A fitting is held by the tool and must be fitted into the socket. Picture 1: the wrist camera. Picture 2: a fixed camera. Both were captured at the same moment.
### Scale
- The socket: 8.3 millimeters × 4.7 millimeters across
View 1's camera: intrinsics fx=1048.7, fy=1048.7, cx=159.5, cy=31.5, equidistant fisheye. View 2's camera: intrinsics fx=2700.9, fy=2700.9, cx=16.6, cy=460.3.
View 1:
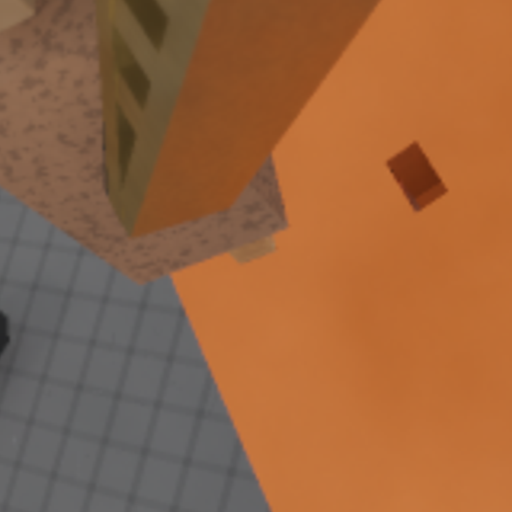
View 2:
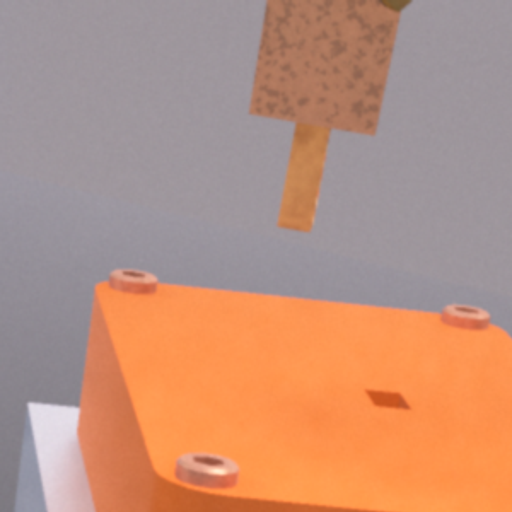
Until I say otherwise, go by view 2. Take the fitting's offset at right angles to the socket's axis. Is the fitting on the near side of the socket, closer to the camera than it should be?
Yes

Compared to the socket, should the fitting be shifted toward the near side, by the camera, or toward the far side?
Toward the far side, 9.0 mm.

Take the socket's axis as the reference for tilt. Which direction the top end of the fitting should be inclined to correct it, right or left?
It should be inclined to the left.

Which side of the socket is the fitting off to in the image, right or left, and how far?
Left, 14.5 mm

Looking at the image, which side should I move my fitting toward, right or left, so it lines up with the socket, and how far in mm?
Right, 14.5 mm

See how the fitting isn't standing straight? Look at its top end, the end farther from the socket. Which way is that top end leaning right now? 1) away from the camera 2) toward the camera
1

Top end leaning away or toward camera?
away
